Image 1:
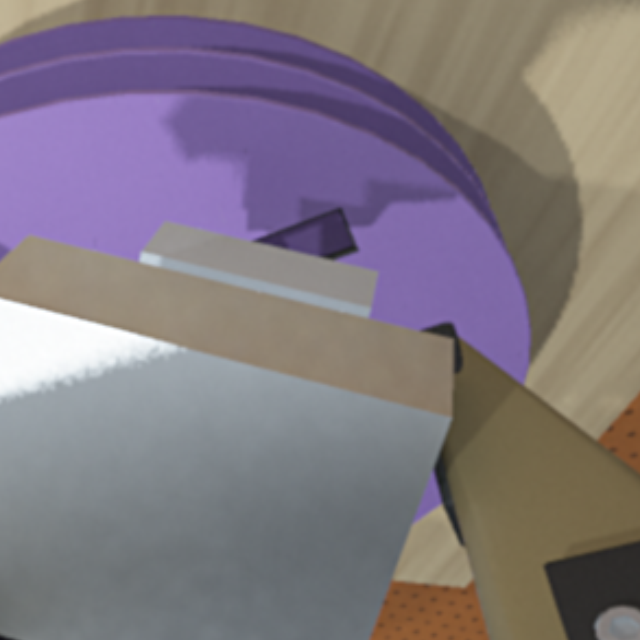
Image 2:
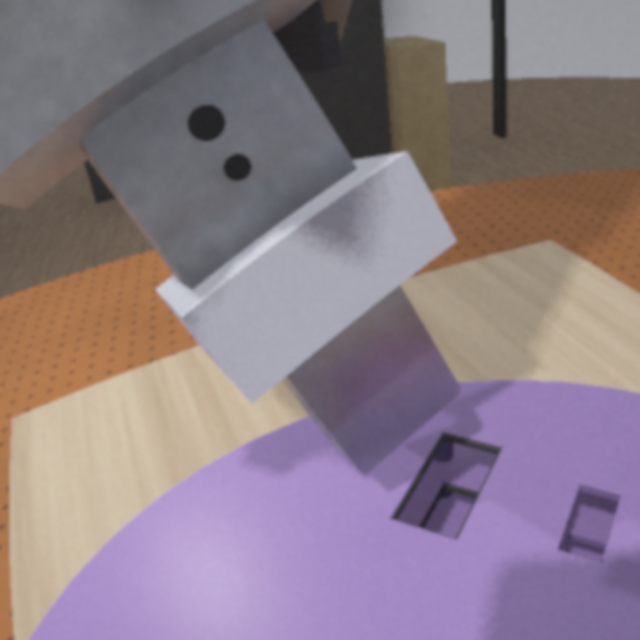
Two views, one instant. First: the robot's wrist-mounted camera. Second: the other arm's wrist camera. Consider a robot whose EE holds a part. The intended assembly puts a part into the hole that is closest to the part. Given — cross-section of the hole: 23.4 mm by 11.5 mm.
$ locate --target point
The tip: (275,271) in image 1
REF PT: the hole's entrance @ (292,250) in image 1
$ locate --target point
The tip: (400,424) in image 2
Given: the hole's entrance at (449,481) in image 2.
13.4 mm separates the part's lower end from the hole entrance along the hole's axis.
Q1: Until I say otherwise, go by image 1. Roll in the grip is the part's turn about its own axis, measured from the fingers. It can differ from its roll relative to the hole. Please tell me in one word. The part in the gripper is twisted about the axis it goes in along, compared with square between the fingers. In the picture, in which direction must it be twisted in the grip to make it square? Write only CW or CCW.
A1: CCW

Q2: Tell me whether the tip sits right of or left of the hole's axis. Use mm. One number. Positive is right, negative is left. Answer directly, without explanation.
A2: -3.9

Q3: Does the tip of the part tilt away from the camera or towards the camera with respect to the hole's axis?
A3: away

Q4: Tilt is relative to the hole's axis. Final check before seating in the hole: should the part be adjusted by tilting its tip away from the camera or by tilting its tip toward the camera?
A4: It should be adjusted by tilting its tip 22° toward the camera.

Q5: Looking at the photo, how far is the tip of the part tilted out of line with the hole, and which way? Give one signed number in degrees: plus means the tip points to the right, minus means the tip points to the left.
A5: 12°

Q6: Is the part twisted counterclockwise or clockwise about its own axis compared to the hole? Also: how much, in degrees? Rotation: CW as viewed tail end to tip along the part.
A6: 32° clockwise

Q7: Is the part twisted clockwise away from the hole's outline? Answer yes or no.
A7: Yes

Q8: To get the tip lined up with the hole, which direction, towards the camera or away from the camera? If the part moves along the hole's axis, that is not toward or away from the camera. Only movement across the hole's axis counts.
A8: away

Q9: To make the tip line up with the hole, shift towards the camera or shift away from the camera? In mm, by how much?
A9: 7.4 mm away
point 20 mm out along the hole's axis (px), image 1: (304,318)
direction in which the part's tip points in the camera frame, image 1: [0.29, -0.48, 0.83]
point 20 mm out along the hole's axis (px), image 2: (448,396)
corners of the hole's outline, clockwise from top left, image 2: (444,434), (498,448), (454,536), (394,517)
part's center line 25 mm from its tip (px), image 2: (322,310)
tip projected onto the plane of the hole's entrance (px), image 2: (404,477)
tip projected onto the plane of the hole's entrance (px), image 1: (268,227)
